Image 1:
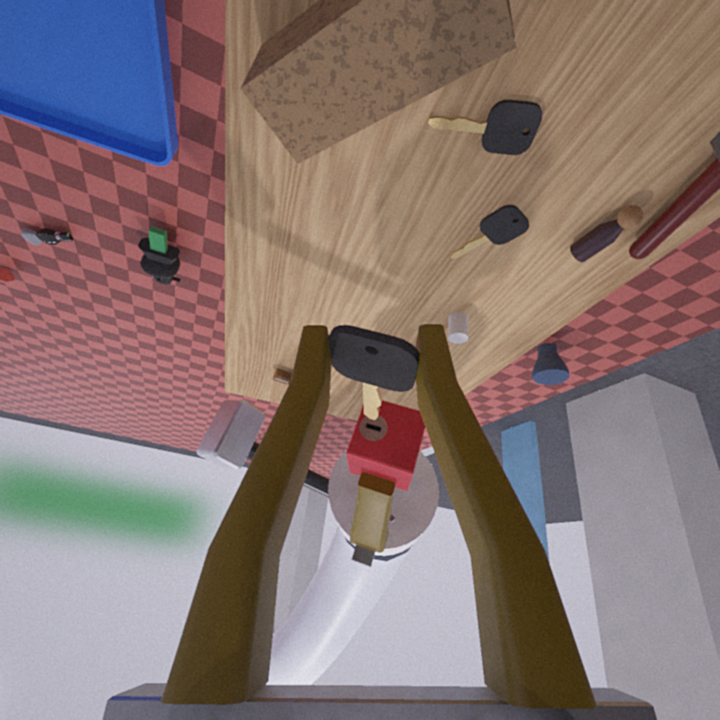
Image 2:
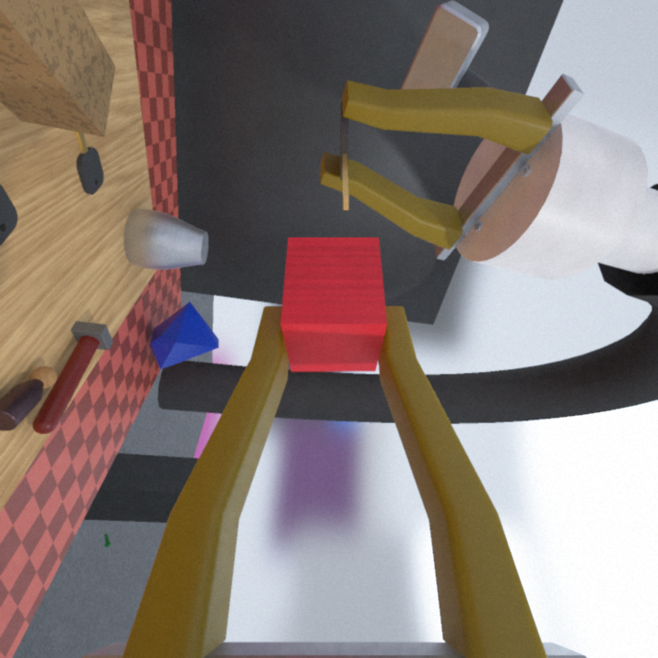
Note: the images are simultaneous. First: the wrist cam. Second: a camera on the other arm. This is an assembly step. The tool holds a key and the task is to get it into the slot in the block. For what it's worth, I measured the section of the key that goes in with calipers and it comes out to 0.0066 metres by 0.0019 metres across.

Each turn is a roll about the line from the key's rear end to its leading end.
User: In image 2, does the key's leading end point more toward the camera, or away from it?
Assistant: toward

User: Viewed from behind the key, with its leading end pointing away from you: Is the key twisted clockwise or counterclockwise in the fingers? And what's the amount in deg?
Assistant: clockwise, 18 deg

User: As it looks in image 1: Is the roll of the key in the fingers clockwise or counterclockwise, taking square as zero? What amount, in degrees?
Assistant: clockwise, 18 deg

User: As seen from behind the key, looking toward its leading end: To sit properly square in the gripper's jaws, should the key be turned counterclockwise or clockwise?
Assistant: counterclockwise
